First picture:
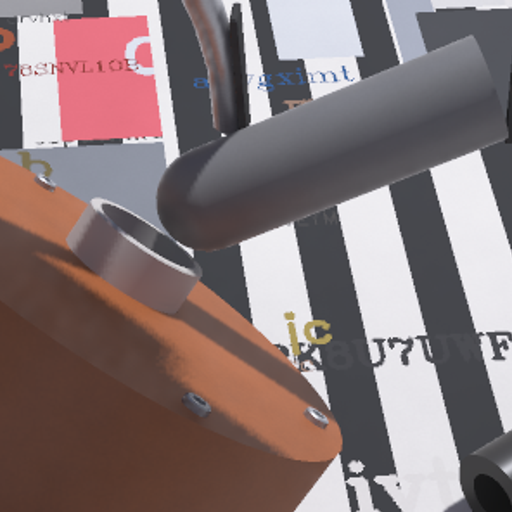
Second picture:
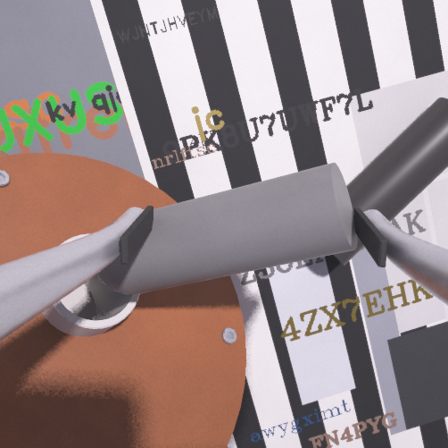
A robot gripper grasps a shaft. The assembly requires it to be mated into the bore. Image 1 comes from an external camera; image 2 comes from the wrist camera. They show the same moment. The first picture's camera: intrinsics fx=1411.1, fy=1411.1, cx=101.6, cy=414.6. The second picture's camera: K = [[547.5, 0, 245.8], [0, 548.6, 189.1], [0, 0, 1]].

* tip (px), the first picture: (160, 218)
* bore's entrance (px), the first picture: (148, 235)
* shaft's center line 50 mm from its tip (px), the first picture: (374, 133)
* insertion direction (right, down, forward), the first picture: [-0.54, 0.78, 0.30]
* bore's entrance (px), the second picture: (95, 279)
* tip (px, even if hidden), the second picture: (101, 262)
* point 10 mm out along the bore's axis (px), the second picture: (107, 269)
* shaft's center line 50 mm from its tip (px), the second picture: (253, 227)
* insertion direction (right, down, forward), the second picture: [-0.54, 0.42, 0.73]
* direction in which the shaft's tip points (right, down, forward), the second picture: [-0.92, 0.24, 0.32]
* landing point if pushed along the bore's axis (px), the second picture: (96, 266)
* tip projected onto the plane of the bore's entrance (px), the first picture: (150, 233)
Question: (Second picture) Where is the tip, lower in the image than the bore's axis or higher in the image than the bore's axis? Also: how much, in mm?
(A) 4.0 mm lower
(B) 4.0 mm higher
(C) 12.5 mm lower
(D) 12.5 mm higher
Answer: B
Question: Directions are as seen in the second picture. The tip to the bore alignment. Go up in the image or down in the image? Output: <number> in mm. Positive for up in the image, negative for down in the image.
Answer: -4.0
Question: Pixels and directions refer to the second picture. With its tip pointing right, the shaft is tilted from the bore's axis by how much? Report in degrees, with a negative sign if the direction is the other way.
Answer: -33.8
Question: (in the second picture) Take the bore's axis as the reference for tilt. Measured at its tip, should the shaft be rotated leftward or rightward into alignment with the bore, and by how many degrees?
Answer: Rightward, 33.8°
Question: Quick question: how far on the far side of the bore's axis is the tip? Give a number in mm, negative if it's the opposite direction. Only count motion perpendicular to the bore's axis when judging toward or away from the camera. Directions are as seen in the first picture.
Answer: +4.0
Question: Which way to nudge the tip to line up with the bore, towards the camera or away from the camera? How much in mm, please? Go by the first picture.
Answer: towards, 4.0 mm
